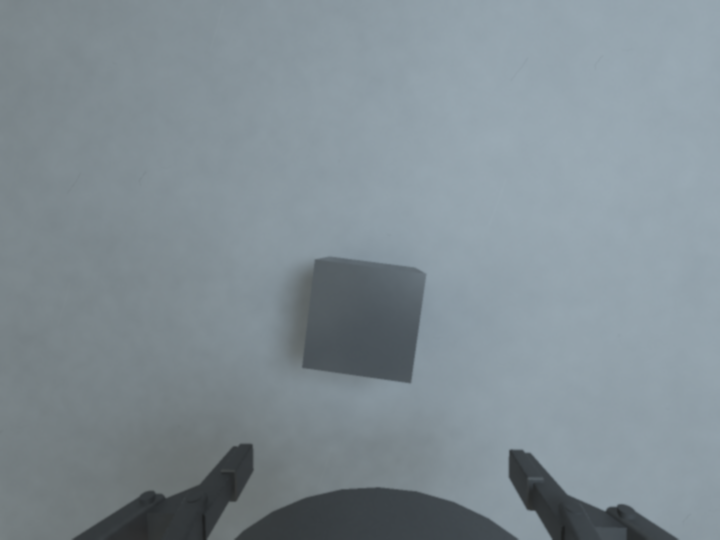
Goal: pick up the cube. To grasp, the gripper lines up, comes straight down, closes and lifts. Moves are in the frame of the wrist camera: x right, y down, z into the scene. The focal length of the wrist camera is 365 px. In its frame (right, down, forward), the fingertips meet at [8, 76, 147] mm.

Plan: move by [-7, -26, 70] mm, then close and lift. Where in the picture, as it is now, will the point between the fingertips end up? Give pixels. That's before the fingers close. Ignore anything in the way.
[360, 355]

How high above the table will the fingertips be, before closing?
30 mm

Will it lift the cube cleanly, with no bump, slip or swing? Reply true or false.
true
